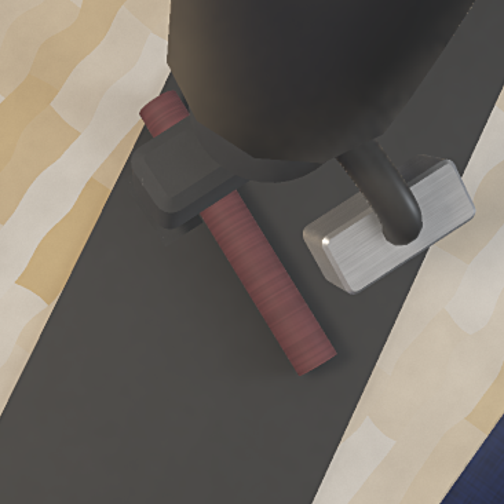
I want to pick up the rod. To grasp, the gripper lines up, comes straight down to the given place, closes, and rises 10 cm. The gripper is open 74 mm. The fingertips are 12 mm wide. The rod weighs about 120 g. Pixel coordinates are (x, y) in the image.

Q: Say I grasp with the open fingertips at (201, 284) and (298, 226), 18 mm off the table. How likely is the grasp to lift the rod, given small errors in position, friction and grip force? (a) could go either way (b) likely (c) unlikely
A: a
